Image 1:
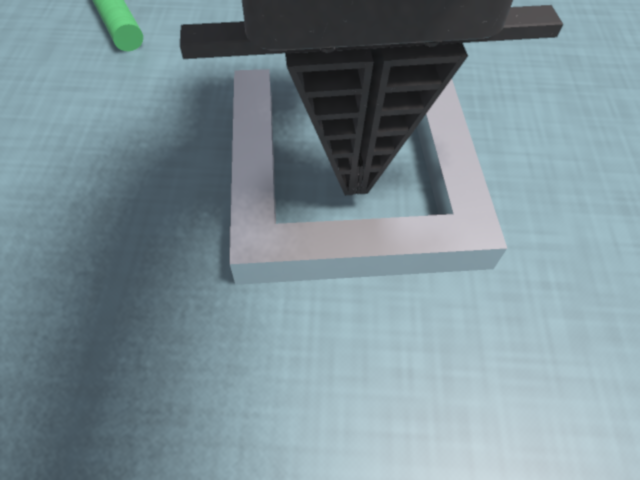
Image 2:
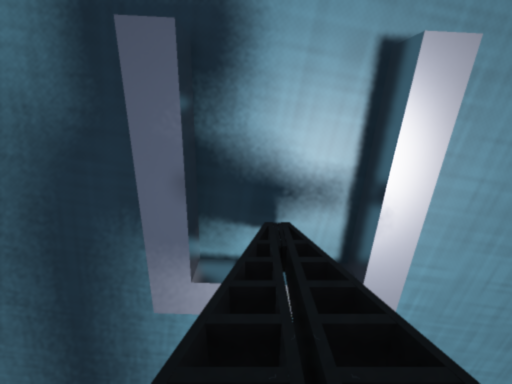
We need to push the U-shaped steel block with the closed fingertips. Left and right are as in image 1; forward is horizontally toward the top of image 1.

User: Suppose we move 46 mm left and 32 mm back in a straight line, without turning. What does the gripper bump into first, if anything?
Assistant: The U-shaped steel block
